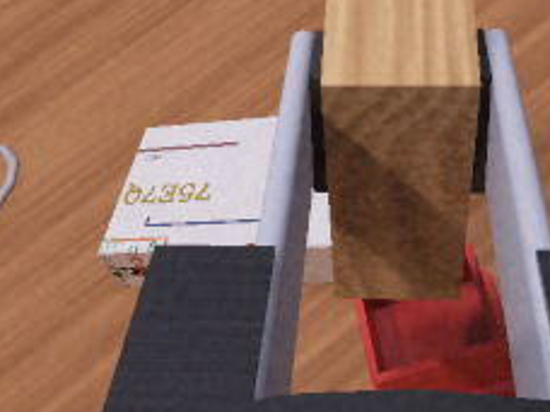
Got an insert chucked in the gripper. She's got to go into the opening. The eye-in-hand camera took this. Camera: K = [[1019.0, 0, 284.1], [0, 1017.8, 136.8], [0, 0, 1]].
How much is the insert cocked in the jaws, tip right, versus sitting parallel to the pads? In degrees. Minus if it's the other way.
0
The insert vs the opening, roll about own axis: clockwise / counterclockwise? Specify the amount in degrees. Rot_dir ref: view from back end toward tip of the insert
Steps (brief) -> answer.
Across its tip, its midline runs from x=336, y=248 to x=457, y=249
Matched to the opening, that would run from x=337, y=257 to x=455, y=239
So it's rolled about 12° clockwise
=> clockwise, 12°
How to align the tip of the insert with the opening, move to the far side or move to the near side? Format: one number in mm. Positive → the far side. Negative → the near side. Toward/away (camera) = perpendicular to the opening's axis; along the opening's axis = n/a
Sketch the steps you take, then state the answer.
Tip at x=396, y=248, opening at x=422, y=308
Gap along the axis ≈ 20.6 mm
Pushed straight in, it lands at x=422, y=308
Its miss has a component of 0.1 px to the near side
Scale that way ≈ 4.07 px/mm
Offset = 0.1 / 4.07 = 0.0 mm
=> 0.0
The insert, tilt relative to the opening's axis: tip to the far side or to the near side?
far side
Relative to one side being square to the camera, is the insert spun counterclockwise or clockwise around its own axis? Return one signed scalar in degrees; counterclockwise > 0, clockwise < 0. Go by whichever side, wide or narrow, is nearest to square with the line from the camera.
1
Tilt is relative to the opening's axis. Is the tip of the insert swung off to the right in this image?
No.
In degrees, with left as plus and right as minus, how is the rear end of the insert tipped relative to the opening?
-14°
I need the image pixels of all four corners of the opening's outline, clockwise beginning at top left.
x=358, y=280, x=463, y=247, x=493, y=339, x=378, y=373
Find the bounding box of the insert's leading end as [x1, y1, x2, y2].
[334, 201, 460, 300]
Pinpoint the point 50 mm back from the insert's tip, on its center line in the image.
x=399, y=55
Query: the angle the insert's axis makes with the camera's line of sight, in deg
36°
